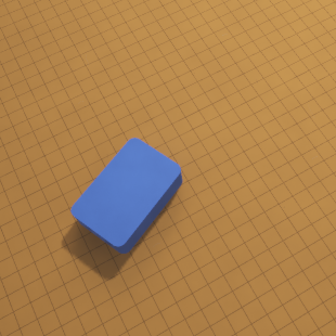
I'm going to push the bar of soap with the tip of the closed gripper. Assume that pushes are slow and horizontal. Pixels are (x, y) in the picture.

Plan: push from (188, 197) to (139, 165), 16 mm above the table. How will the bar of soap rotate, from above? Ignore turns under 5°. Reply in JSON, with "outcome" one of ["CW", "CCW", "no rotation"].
{"outcome": "CCW"}
